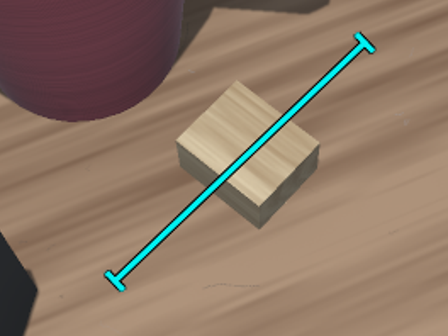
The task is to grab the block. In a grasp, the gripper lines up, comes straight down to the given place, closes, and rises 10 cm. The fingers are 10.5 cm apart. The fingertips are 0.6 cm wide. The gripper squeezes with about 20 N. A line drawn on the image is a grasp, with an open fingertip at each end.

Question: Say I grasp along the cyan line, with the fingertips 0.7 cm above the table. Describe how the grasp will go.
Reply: It's held firmly, and lifts cleanly.
